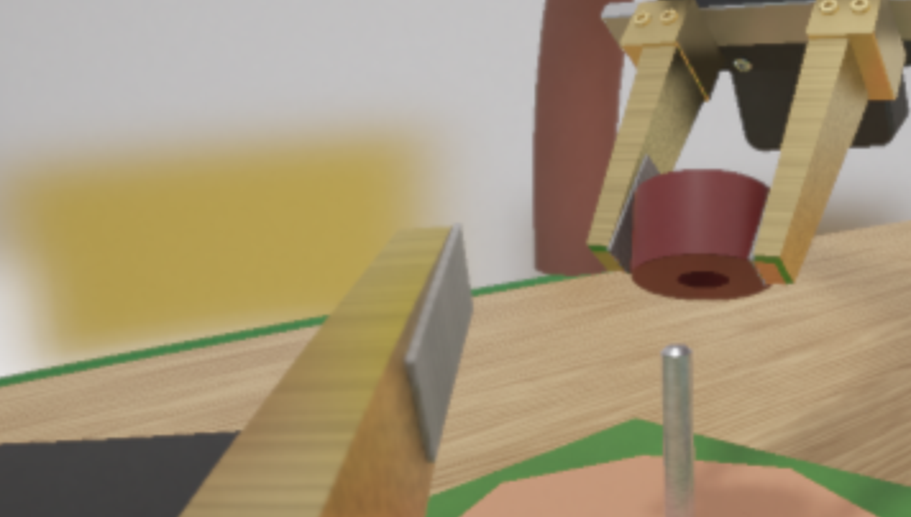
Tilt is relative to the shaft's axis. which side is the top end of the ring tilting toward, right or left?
right
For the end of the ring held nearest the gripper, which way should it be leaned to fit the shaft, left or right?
left
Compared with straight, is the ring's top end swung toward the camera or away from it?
The top end is swung away from the camera.
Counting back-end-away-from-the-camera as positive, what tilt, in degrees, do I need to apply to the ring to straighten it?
-29 degrees
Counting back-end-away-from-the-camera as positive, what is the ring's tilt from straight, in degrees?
29 degrees
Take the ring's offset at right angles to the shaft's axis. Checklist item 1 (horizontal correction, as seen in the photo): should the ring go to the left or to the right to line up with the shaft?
Left
